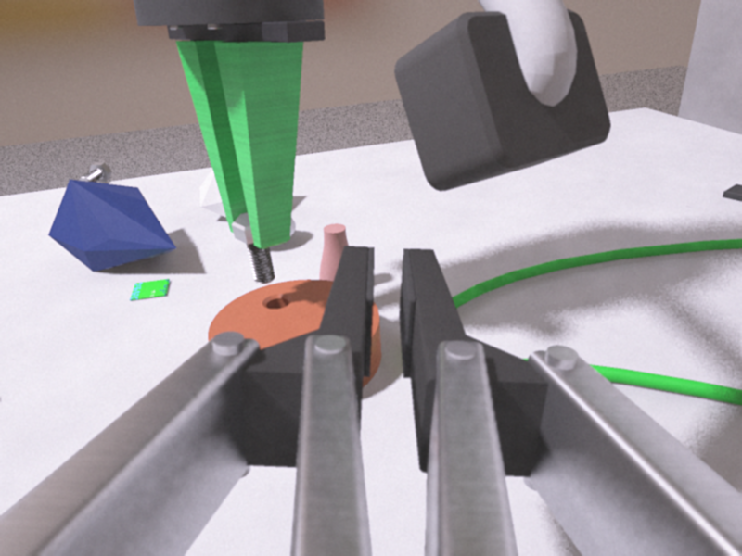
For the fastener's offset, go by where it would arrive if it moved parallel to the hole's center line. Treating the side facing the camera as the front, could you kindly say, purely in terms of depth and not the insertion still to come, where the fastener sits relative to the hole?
Behind it
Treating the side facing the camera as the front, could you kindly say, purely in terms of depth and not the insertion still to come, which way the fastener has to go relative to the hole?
Toward the front
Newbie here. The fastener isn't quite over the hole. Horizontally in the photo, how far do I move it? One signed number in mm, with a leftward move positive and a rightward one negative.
-3.9 mm
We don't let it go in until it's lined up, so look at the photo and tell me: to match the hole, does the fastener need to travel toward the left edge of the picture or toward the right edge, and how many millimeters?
Toward the right edge, 3.9 mm
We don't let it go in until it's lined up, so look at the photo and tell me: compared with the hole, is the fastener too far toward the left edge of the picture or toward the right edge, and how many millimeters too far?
Toward the left edge, 3.9 mm
